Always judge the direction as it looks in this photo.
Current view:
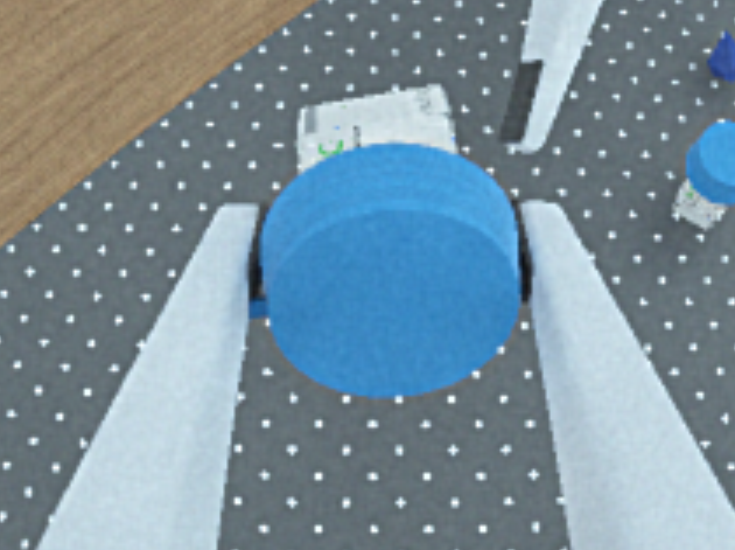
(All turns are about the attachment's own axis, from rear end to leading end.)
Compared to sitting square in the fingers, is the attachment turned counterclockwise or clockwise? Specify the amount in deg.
9° counterclockwise
